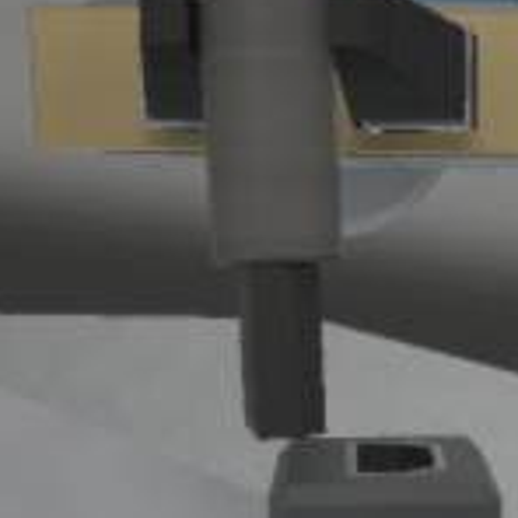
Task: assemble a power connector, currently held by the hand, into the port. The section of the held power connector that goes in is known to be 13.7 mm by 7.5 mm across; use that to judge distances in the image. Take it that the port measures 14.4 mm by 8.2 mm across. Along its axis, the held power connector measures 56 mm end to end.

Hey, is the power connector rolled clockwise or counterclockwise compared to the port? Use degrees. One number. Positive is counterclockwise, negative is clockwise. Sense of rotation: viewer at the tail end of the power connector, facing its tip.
10

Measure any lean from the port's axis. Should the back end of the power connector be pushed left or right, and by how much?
Right, 2°

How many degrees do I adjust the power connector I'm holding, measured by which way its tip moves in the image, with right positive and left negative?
-2°

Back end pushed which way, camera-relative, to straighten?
Toward the camera.

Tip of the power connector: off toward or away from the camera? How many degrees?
Toward, 4°

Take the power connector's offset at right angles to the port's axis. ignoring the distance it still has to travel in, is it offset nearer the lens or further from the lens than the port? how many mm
further from the lens, 3.9 mm

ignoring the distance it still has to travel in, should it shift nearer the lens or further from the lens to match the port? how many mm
nearer the lens, 3.9 mm

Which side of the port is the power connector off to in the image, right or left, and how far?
Left, 11.8 mm

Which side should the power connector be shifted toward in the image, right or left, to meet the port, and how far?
Right, 11.8 mm
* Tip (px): (285, 430)
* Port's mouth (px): (395, 457)
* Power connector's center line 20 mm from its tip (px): (276, 244)
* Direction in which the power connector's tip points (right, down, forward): [0.03, 0.99, 0.16]
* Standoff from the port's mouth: 2.3 mm
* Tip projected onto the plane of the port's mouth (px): (286, 451)
